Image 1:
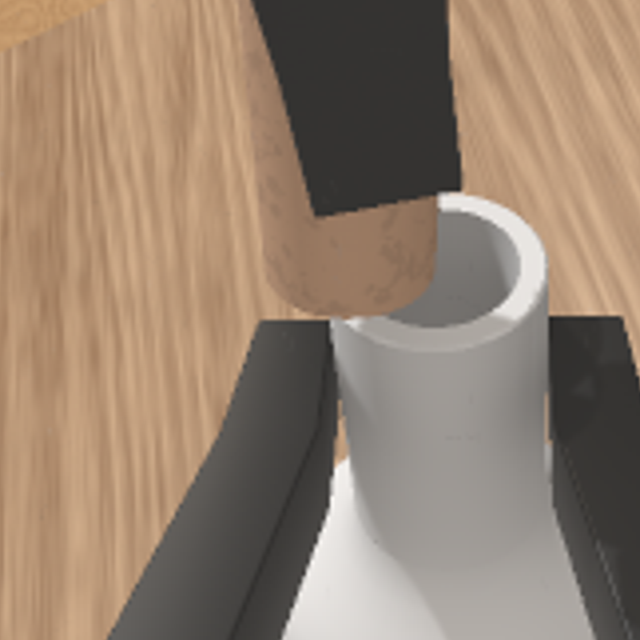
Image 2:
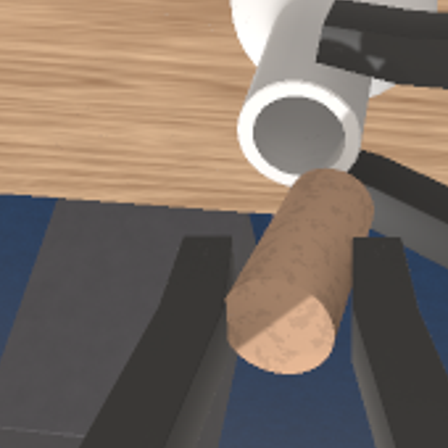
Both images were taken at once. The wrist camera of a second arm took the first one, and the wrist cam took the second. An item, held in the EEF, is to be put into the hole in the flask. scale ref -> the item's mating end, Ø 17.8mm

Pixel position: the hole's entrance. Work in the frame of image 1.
(436, 266)
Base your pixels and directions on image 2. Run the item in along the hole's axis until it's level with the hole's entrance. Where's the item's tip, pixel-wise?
(335, 180)
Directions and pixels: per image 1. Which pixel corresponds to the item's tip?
(350, 264)
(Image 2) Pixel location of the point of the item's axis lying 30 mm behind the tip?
(290, 296)
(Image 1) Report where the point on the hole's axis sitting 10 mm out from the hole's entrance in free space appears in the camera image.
(432, 196)
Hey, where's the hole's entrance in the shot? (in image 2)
(298, 137)
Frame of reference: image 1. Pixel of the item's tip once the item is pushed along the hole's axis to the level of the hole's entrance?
(357, 328)
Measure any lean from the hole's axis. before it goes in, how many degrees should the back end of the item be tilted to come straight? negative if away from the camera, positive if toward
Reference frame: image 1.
+6.8°
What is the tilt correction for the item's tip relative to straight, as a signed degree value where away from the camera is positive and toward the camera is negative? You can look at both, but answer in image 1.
+6.8°
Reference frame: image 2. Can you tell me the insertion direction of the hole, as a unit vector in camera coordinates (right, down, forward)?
[0.10, -0.60, 0.79]
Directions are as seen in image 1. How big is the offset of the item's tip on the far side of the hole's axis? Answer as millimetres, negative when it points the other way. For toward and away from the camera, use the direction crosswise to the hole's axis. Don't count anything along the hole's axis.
-8.1
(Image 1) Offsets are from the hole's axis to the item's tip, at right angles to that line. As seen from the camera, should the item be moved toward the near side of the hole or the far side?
far
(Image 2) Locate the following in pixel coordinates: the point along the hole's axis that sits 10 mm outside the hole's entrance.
(291, 165)
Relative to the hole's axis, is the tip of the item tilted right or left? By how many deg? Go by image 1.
Left, 4.0 deg
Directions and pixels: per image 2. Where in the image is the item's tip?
(330, 206)
